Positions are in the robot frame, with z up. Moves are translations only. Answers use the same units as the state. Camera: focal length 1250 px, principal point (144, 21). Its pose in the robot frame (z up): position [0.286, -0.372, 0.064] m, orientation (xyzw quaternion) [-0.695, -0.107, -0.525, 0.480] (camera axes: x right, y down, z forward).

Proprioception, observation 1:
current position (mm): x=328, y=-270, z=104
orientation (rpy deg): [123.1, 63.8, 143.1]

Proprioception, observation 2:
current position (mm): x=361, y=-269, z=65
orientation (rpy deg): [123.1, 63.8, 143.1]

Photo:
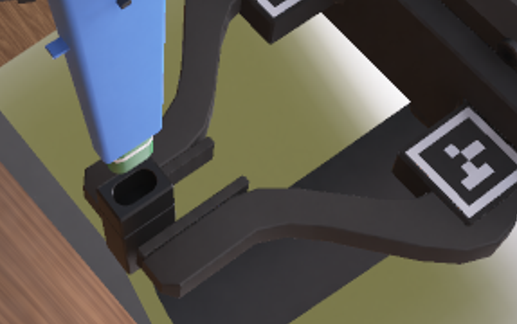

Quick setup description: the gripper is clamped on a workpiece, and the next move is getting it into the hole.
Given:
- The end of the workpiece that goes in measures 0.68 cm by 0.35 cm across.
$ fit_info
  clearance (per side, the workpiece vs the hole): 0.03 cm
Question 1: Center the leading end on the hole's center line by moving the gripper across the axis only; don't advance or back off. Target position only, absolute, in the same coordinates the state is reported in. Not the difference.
x=359, y=-263, z=68

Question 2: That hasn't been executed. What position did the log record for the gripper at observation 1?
x=328, y=-270, z=104

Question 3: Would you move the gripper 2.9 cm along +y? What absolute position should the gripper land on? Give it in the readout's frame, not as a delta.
x=361, y=-240, z=65
